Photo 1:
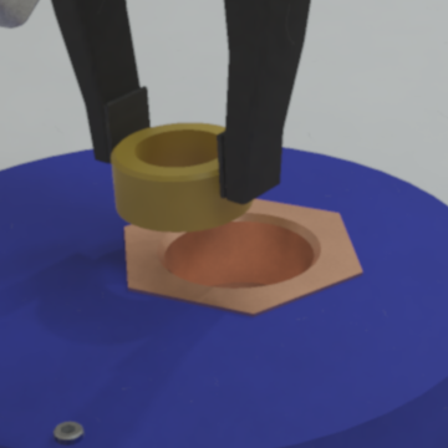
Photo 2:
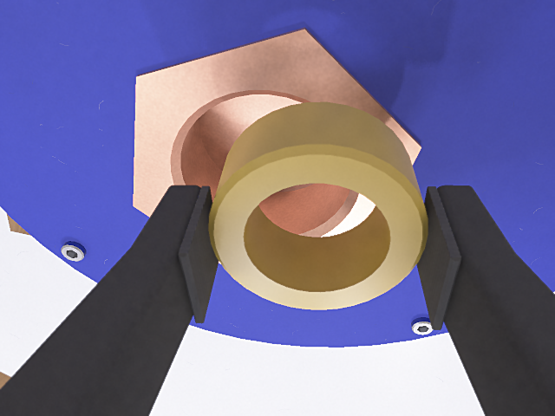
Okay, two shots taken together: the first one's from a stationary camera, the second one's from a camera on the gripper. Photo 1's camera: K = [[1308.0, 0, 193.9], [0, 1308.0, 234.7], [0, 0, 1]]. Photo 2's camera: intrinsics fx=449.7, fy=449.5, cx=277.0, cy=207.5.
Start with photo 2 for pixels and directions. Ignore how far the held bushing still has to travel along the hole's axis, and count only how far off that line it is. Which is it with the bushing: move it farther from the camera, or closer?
Move it farther from the camera, 10 mm.

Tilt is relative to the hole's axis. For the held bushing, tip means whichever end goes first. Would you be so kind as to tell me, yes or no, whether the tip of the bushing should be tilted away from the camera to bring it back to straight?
No

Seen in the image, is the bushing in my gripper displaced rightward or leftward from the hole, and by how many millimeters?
Rightward, 12 mm
